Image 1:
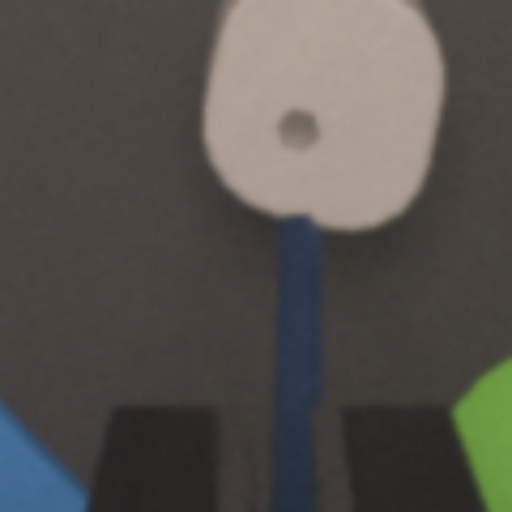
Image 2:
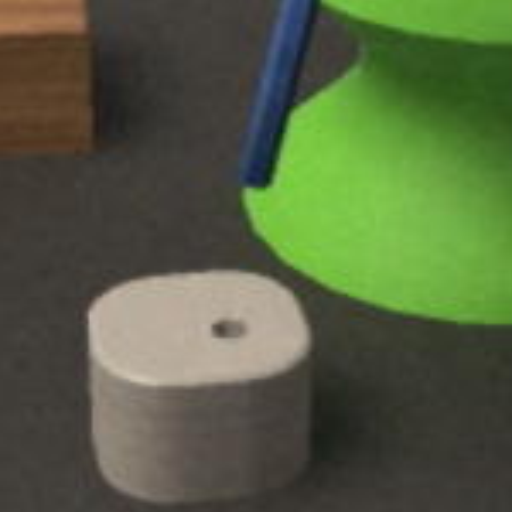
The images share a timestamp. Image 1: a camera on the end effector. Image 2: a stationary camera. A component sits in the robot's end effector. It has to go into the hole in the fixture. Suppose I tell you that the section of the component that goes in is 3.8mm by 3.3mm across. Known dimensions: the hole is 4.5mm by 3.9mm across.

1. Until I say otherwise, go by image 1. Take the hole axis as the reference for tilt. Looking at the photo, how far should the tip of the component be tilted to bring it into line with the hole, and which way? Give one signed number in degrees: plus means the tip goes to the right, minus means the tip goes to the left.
-4°
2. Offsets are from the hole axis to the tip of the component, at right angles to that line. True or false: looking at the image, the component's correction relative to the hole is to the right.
True
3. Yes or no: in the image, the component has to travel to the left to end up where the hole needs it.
No
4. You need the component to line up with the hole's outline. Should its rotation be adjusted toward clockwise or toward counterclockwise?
It should be adjusted toward clockwise.
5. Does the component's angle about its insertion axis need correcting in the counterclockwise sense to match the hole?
No.
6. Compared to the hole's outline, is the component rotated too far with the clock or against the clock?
against
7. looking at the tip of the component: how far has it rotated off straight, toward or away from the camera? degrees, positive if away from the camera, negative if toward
-13°
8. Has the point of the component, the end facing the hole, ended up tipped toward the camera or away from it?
Toward the camera
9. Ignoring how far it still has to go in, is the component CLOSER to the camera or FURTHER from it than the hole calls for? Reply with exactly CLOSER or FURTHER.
FURTHER
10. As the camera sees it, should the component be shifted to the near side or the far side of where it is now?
the near side
